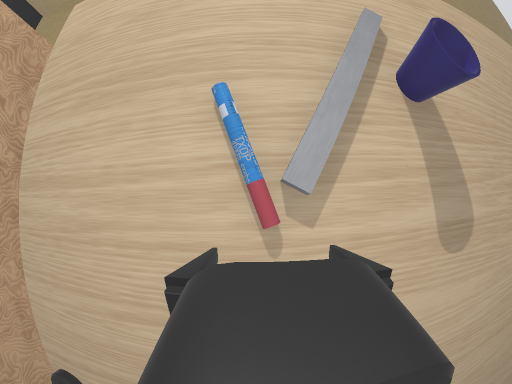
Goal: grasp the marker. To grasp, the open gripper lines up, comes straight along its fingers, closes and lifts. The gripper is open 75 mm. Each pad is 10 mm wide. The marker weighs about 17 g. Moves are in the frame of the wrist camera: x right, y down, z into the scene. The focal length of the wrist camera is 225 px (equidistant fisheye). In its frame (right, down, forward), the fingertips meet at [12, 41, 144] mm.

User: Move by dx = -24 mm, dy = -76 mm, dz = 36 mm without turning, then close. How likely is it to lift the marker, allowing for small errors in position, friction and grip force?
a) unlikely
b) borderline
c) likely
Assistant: a

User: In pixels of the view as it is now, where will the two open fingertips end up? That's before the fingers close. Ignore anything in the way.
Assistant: [196, 149] and [286, 147]

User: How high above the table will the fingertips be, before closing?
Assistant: 23 mm

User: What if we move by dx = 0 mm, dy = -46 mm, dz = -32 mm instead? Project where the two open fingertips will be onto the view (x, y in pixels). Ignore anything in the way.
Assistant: [205, 181] and [350, 179]

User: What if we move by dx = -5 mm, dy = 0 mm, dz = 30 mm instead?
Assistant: [217, 243] and [311, 242]

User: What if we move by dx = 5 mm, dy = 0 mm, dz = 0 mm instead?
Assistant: [225, 254] and [336, 250]

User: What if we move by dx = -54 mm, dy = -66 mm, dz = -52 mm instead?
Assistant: [98, 143] and [245, 131]

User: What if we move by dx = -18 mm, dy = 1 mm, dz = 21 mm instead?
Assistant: [198, 247] and [297, 247]

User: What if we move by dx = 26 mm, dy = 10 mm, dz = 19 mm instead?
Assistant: [256, 260] and [351, 255]

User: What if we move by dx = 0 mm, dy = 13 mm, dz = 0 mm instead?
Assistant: [218, 272] and [328, 269]
